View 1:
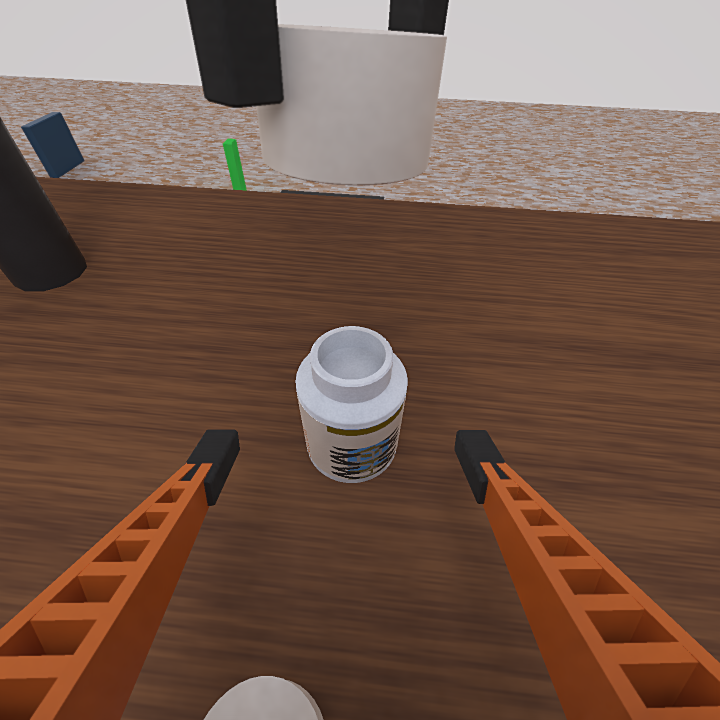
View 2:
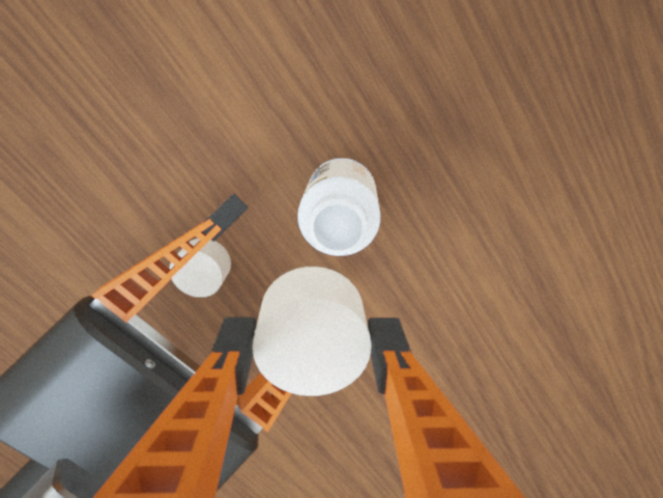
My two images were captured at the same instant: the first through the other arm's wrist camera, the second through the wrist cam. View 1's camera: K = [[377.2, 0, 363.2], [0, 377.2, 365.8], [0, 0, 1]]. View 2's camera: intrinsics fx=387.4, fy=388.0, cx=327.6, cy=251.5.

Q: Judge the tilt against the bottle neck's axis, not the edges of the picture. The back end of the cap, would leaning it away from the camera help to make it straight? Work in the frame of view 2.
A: Yes
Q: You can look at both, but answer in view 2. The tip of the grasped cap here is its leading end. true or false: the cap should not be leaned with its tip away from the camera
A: true
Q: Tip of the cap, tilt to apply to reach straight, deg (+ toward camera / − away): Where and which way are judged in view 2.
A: 3°
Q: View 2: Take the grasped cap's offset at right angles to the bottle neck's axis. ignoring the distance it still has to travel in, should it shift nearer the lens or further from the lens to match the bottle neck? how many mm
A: nearer the lens, 5 mm
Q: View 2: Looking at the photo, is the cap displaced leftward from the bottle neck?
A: Yes
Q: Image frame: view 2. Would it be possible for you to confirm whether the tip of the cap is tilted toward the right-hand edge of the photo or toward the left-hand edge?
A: It is tilted toward the left-hand edge.
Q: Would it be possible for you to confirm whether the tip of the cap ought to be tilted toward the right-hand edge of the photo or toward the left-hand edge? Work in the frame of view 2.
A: It ought to be tilted toward the right-hand edge.
